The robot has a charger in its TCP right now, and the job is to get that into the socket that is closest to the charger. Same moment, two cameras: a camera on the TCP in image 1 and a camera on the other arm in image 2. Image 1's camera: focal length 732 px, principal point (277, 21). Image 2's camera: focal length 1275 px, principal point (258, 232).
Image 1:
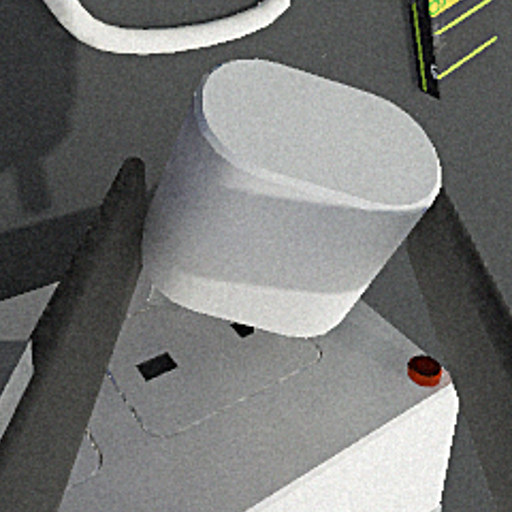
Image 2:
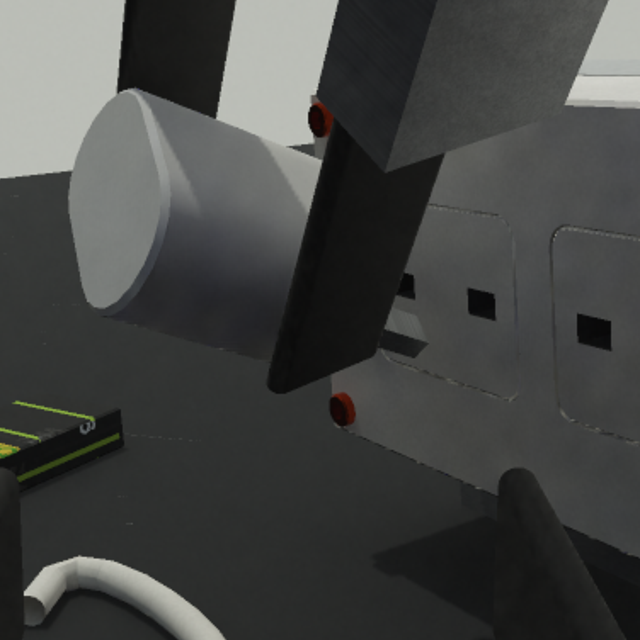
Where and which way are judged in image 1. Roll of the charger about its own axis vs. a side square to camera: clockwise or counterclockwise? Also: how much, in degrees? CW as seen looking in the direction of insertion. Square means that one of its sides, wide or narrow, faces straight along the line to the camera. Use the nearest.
19° counterclockwise
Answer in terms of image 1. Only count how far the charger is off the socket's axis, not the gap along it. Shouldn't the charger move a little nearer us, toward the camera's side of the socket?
No
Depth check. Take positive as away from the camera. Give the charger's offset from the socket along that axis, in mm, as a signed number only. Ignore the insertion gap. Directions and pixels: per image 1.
-0.7
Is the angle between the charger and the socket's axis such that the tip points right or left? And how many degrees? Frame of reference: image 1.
14° left
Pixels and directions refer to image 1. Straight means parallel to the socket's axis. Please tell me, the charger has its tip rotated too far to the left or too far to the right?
Too far to the left.
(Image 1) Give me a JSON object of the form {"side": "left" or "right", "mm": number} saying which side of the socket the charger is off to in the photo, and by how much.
{"side": "right", "mm": 2.0}
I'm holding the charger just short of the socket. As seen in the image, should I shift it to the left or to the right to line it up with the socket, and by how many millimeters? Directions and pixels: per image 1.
To the left, 2.0 mm
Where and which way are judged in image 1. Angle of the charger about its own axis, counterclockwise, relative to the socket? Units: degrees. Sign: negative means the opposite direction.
-37
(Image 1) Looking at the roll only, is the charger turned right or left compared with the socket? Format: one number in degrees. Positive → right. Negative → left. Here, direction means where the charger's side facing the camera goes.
-37
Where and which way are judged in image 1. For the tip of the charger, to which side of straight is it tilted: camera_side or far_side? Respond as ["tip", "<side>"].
["tip", "far_side"]
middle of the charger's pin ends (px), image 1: (217, 314)
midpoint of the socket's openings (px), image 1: (205, 345)
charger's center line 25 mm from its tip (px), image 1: (256, 244)
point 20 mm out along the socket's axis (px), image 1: (210, 261)
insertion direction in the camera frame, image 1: [-0.08, 0.95, 0.30]
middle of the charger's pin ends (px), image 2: (398, 291)
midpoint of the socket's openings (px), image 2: (440, 294)
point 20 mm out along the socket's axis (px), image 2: (347, 315)
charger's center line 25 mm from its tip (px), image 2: (282, 253)
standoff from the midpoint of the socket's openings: 8.1 mm
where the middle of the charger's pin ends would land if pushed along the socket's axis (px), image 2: (435, 283)
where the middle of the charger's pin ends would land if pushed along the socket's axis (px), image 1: (214, 347)
